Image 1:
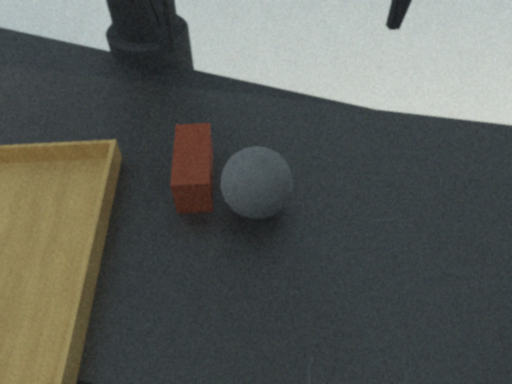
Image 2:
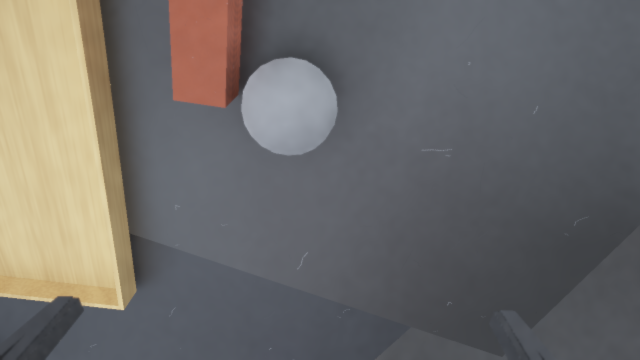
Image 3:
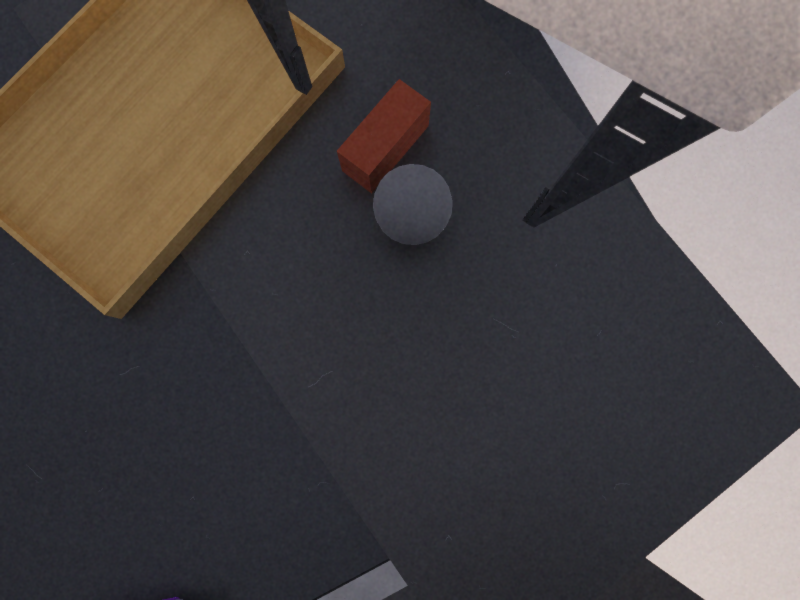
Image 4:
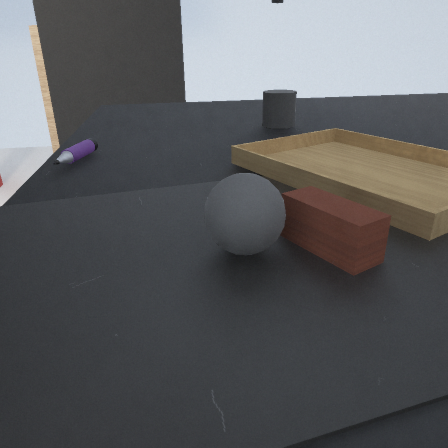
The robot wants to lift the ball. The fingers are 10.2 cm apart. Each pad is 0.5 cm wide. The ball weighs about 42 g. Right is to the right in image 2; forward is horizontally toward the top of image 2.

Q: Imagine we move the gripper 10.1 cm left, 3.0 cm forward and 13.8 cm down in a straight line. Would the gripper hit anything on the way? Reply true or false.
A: true
